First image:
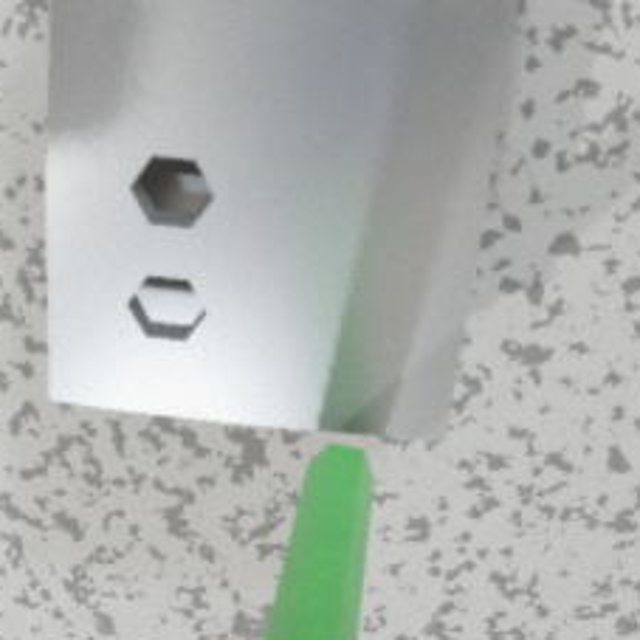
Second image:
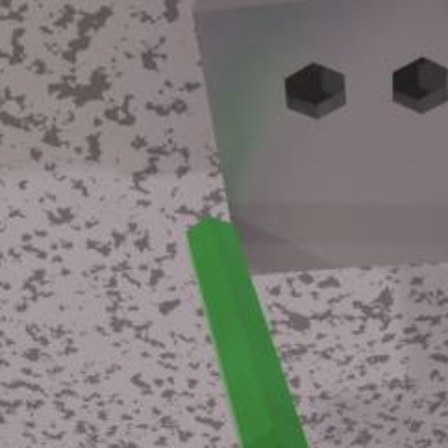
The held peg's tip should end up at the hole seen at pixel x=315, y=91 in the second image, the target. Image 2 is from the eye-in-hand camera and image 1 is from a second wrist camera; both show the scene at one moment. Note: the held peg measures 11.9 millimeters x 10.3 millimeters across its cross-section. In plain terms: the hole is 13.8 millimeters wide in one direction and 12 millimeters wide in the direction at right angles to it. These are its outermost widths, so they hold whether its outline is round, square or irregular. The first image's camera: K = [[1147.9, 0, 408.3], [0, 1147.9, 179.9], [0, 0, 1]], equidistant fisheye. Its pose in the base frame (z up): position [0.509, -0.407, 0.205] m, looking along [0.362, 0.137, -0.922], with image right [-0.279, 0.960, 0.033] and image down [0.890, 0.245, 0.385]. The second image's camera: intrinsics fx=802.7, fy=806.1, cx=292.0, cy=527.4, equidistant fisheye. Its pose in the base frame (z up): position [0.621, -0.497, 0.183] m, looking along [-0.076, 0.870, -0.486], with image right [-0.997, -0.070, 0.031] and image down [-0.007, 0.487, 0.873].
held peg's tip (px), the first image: [341, 472]
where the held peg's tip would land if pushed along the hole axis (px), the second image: [210, 222]
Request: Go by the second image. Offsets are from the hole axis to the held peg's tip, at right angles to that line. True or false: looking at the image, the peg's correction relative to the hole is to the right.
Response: True
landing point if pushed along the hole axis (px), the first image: [341, 453]
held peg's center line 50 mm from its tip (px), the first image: [314, 623]
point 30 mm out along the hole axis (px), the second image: [324, 177]
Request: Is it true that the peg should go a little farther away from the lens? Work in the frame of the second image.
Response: No
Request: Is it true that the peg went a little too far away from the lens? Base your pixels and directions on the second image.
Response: Yes
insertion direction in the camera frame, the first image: [-0.03, -0.39, 0.92]
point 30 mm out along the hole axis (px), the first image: [135, 410]
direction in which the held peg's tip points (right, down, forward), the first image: [0.02, -0.17, 0.99]
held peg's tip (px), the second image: [209, 238]
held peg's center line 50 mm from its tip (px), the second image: [256, 393]
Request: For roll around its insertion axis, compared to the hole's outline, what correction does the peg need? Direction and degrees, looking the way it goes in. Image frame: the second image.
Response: Counterclockwise 5°
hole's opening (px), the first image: [166, 309]
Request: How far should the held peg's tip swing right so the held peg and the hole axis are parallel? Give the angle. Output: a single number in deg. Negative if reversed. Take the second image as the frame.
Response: 12
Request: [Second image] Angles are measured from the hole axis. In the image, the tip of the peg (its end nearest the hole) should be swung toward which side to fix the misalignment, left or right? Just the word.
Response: right
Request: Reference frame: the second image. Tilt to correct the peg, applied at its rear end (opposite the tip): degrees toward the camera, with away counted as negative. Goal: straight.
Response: -6°
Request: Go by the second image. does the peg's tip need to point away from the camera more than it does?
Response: no
